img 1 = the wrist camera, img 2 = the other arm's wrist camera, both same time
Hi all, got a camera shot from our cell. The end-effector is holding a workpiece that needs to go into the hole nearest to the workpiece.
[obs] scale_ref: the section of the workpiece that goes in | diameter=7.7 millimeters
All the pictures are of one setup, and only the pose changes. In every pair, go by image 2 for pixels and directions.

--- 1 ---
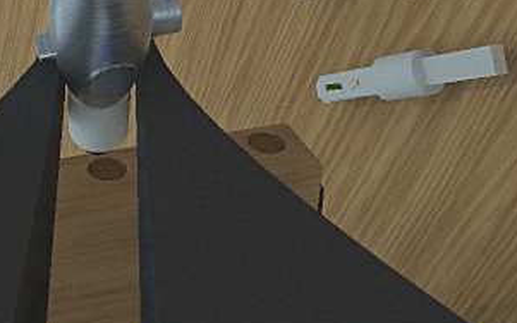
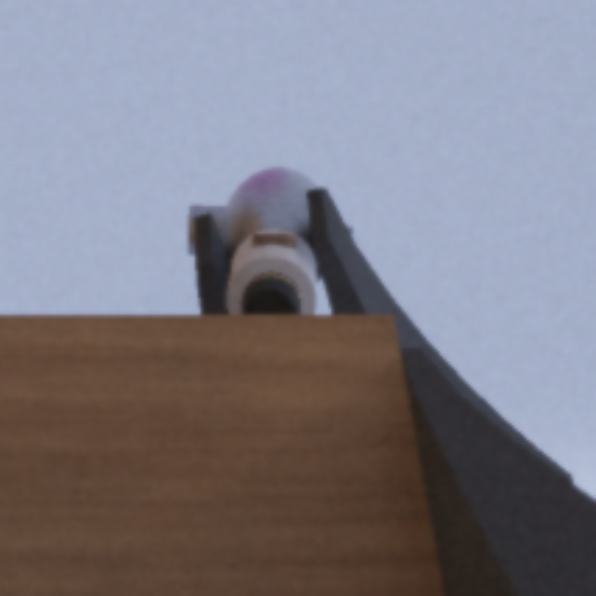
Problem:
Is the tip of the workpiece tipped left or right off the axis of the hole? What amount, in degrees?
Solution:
Left, 3°
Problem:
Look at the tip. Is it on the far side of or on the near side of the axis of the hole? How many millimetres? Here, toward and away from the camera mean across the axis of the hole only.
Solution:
Far side, 0.7 mm
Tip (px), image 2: (270, 313)

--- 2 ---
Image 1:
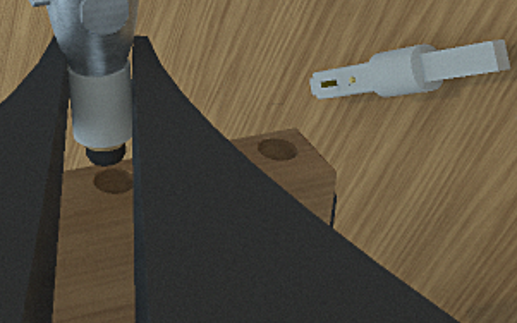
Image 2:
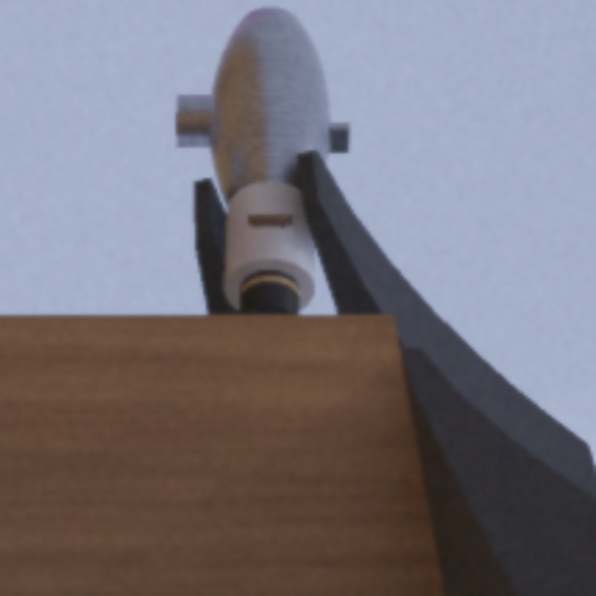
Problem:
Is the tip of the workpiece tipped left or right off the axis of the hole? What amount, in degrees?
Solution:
Left, 4°
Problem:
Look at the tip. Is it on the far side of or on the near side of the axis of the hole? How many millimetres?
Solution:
Far side, 1.6 mm
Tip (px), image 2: (269, 321)
